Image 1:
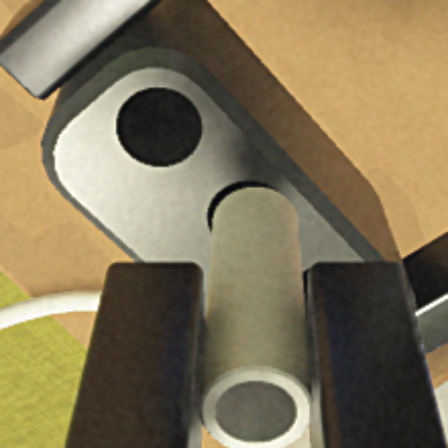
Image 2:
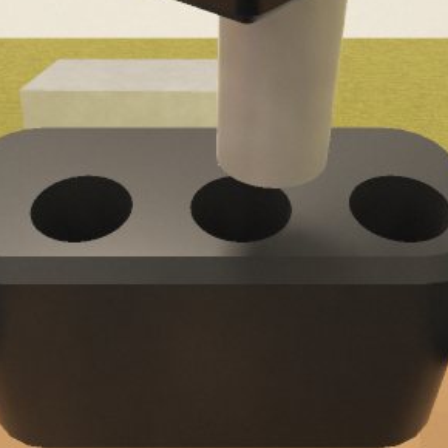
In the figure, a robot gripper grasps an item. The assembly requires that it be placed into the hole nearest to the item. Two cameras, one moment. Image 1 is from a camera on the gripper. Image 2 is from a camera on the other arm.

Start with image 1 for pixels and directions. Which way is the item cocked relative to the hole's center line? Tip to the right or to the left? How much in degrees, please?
right, 3°

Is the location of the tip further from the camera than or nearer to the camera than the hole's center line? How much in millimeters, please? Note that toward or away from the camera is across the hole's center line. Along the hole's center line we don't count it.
nearer, 3.6 mm

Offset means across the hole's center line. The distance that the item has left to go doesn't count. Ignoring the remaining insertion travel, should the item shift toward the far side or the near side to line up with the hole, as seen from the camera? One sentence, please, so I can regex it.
It should shift toward the far side.

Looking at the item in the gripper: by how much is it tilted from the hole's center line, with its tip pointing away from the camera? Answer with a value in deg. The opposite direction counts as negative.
-1

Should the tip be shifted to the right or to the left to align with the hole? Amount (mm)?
left, 0.9 mm

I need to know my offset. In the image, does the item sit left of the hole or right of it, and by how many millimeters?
Right of it, 0.9 mm
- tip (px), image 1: (255, 224)
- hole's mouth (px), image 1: (247, 217)
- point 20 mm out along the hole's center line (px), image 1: (255, 306)
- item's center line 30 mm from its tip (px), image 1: (255, 398)
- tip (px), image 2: (271, 155)
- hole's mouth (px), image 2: (240, 207)
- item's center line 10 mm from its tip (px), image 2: (278, 53)
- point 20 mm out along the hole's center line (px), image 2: (247, 25)
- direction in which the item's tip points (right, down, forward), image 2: [-0.01, 0.79, 0.61]
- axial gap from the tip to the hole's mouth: 8.7 mm
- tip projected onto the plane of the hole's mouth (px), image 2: (266, 226)
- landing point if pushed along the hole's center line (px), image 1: (252, 190)
